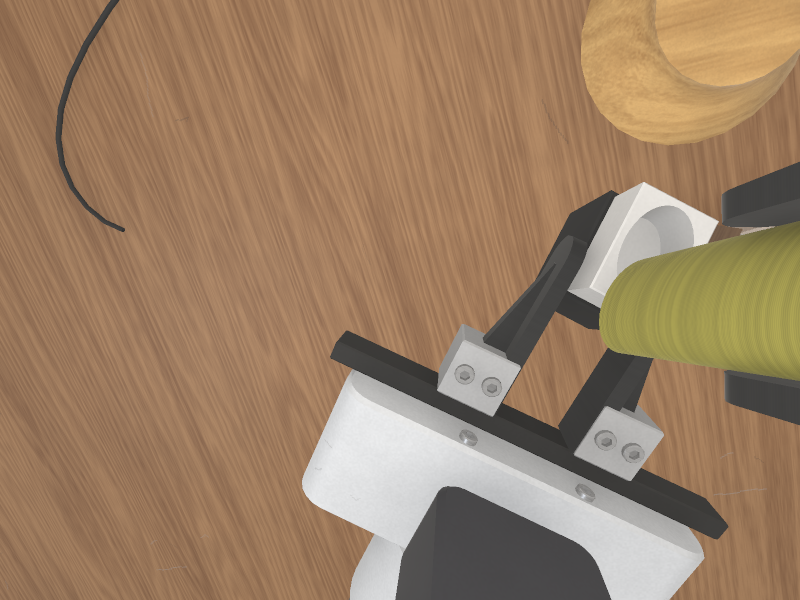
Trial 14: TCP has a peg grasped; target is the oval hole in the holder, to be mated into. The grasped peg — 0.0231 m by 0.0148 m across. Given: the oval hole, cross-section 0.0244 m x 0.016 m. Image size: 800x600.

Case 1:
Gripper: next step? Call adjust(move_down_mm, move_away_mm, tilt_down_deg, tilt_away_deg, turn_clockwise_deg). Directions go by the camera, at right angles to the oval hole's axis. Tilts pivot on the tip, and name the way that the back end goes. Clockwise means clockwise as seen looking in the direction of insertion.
adjust(-11.1, 8.0, 1, 0, -3)

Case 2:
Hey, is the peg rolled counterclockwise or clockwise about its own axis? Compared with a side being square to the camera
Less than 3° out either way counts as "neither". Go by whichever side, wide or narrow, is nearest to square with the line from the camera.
clockwise

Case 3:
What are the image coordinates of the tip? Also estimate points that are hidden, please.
(634, 305)

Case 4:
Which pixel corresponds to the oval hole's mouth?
(655, 254)

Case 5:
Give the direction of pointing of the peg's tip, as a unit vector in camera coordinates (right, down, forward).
[0.00, 0.05, 1.00]

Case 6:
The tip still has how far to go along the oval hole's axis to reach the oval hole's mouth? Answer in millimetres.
2 mm

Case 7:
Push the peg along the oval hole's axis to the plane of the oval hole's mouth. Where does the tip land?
(628, 305)

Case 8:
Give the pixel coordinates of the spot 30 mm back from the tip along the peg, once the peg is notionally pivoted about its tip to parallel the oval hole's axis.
(750, 303)

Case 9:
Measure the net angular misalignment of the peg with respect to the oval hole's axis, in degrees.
1.1°
